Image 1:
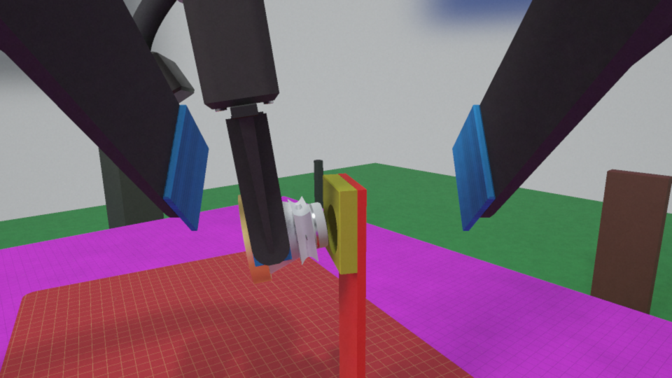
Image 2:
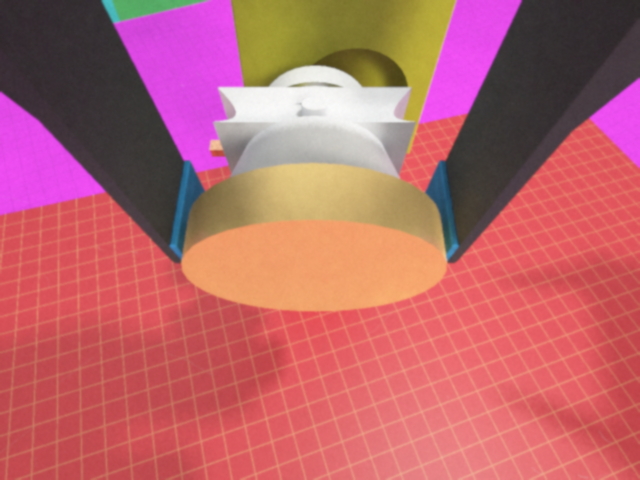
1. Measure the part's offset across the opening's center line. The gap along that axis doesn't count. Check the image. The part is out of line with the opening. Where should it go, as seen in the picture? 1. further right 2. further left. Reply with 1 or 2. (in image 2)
1
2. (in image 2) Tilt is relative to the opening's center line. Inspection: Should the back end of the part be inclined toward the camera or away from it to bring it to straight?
The back end should be inclined 7° toward the camera.
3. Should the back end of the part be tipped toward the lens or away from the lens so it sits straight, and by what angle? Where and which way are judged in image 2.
Toward the lens, 7°
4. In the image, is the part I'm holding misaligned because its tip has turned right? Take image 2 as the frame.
Yes
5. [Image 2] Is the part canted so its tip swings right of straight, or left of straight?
Right
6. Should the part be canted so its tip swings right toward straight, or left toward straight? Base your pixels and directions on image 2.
Left
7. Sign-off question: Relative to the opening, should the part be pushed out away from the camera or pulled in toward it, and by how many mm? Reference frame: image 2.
Out away from the camera, 1.7 mm
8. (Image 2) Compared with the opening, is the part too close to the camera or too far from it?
Too close
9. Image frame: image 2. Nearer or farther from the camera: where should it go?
farther
